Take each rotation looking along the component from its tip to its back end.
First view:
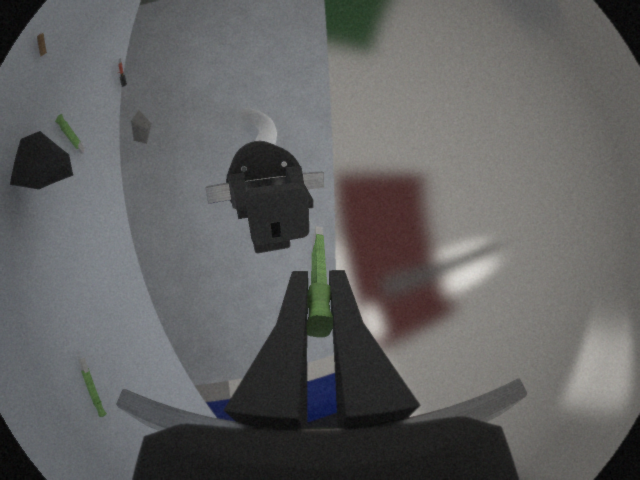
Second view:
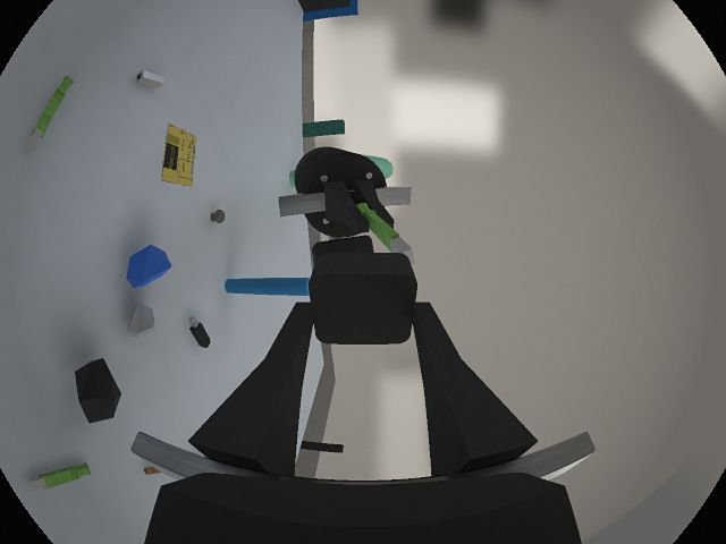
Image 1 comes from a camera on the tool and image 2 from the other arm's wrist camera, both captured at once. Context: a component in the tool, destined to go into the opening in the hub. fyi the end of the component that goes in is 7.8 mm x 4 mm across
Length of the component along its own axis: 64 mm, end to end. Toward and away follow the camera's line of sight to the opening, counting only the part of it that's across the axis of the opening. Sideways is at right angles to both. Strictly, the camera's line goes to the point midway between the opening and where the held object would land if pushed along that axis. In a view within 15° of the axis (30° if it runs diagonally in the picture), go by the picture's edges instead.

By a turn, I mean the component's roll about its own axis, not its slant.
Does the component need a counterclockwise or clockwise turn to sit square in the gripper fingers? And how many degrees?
clockwise, 15°
